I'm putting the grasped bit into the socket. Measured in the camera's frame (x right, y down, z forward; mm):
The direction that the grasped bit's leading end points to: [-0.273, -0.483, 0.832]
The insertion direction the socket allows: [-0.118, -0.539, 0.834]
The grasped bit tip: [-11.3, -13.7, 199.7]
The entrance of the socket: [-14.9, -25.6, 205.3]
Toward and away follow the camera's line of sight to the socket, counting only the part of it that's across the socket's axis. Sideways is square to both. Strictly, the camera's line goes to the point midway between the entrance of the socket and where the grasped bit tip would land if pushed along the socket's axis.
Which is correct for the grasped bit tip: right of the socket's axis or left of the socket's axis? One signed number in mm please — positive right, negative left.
+1.6

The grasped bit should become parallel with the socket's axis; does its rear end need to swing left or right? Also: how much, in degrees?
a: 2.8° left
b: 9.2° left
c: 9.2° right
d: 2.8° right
b

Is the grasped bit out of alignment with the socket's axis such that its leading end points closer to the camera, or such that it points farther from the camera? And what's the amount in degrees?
Farther, 1.8°

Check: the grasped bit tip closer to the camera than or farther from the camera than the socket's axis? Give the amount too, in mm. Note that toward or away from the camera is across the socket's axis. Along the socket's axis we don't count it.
Farther, 7.1 mm
